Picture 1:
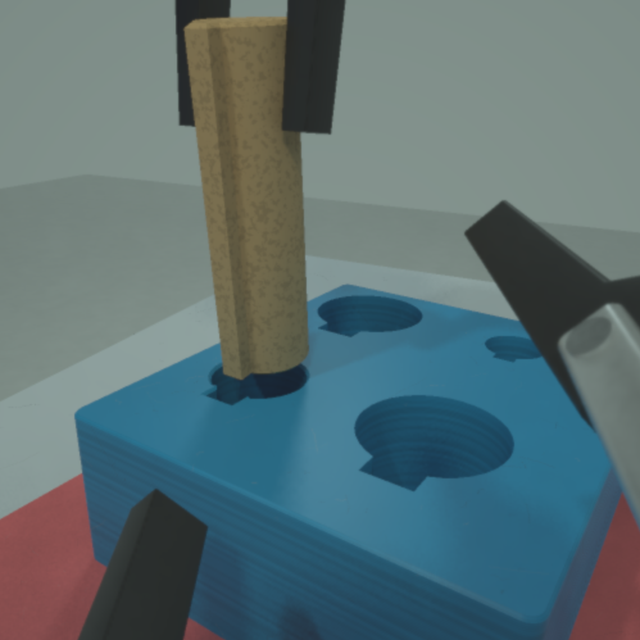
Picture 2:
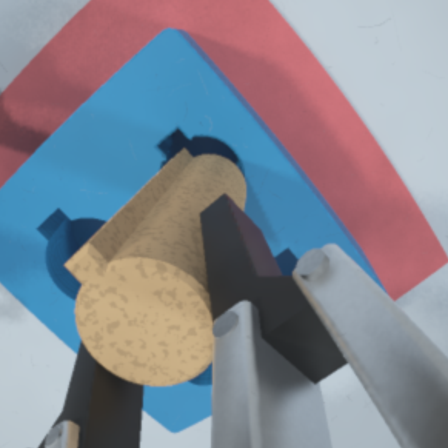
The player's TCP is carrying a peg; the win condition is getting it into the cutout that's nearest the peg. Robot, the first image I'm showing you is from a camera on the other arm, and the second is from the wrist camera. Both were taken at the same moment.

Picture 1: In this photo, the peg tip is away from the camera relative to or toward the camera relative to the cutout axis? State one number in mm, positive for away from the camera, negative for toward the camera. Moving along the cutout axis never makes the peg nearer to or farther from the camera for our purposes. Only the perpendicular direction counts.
+4
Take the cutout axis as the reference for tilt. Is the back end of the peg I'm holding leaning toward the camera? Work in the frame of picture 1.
Yes.
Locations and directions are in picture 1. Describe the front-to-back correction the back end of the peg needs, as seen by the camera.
Leaning away from the camera
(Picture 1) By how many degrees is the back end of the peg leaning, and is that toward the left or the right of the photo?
3°, toward the left.
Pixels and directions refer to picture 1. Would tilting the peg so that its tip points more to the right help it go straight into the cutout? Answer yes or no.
no
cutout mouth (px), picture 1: (259, 375)
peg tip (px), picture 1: (267, 353)
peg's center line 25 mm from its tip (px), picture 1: (262, 290)
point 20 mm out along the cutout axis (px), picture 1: (258, 322)
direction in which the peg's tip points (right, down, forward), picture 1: [0.02, 0.88, 0.48]
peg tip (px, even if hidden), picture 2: (210, 189)
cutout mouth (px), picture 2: (202, 176)
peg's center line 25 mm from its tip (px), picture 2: (201, 207)
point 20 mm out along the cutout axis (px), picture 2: (200, 192)
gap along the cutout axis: 6 mm
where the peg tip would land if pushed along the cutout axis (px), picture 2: (210, 184)
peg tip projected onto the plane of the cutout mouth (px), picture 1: (267, 369)
